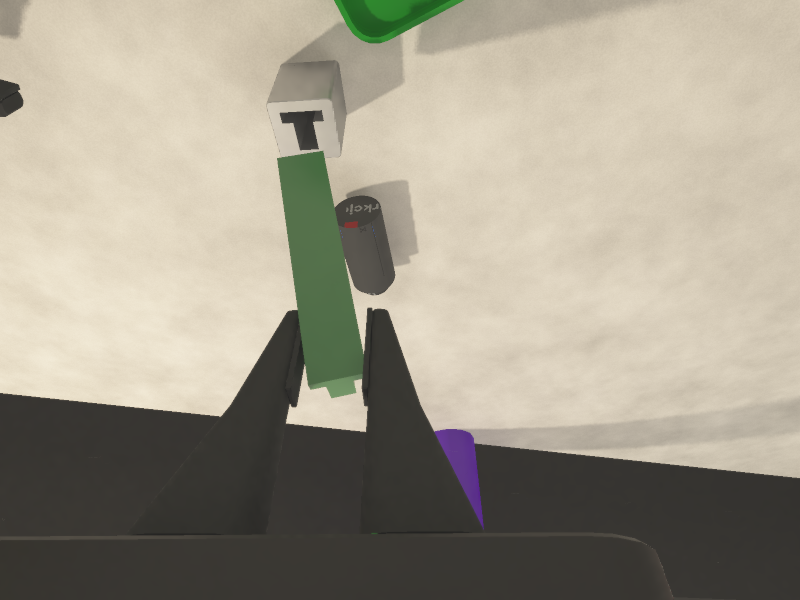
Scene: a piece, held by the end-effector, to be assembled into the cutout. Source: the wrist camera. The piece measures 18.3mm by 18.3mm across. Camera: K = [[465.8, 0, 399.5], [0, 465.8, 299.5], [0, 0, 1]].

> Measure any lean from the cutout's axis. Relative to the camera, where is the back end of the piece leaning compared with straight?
Away from the camera
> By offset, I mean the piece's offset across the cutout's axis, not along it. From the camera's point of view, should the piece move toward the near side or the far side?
Toward the near side.
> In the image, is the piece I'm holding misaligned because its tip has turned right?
No
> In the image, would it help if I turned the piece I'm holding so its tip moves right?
Yes
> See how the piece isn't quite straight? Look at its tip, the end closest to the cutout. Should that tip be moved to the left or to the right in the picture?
Right
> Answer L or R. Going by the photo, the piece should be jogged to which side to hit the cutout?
L
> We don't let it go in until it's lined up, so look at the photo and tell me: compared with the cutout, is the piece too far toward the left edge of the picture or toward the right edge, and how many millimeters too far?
Toward the right edge, 3.3 mm
